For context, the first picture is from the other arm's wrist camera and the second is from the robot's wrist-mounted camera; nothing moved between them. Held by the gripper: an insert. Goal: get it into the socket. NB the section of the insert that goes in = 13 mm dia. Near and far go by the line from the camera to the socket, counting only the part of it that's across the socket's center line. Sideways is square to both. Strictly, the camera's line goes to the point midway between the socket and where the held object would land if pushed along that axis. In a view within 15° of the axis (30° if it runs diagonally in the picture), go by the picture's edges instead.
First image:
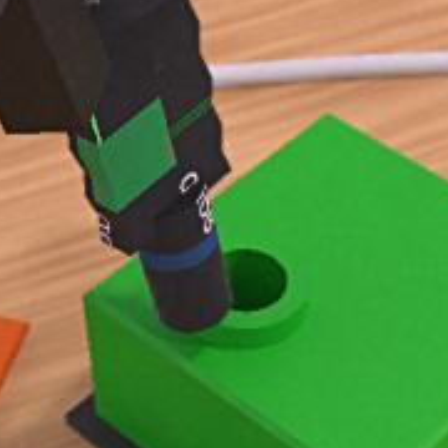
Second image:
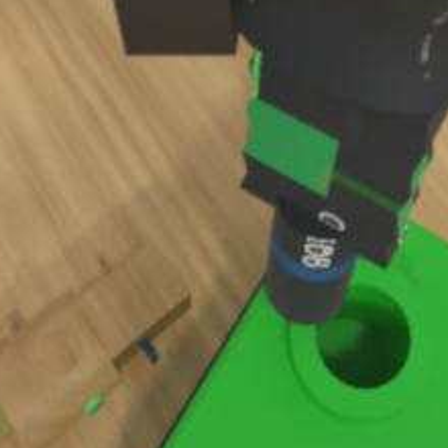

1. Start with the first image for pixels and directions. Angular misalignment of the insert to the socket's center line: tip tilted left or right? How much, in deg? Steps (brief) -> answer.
Tip at [195, 306]
50 mm back along its center line: [123, 46]
If it were straight, that would be at [191, 51]
The difference has a component of 69.4 px left
At about 7.41 px/mm, that's 69.4 / 7.41 = 9.4 mm
Its tail end leans asin(9.4 / 50) = 11° that way, so its tip points right
So: Right, 11 degrees
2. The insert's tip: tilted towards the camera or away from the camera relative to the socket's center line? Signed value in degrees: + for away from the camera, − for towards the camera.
-3
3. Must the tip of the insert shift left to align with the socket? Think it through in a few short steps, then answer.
Tip at [195, 306], socket at [244, 279]
Gap along the axis ≈ 1.3 mm
Pushed straight in, it lands at [195, 311]
Its miss has a component of 49.3 px left
Scale that way ≈ 5.87 px/mm
Offset = 49.3 / 5.87 = 8.4 mm
So: No
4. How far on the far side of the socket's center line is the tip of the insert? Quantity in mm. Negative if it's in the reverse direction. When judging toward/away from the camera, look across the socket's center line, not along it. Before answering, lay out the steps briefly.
The first image: tip at [195, 306], socket at [244, 279]
The second image: tip at [305, 285], socket at [363, 334]
Let g be the gap along the axis, d the offset away from the first image's camera, and s the offset to the right in the first image
s ≈ -8.4 mm
In the first image it looks -4.6 mm out along the axis: 0.69 g + 0.72 d + 0.02 s = -4.6
In the second image it looks -11.2 mm across the axis (right is positive): 0.66 d + 0.75 s = -11.2
Solving: g = 1.3 mm, d = -7.4 mm
So: -7.4
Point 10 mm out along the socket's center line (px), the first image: [246, 237]
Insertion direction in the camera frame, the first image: [0.02, 0.58, 0.82]
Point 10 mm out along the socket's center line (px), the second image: [374, 318]
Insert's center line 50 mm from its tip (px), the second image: [350, 73]
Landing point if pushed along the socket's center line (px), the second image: [304, 287]
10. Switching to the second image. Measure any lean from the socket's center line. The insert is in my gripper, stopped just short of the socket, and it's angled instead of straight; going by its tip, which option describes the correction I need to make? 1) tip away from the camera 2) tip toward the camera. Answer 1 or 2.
1
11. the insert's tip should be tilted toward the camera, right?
no
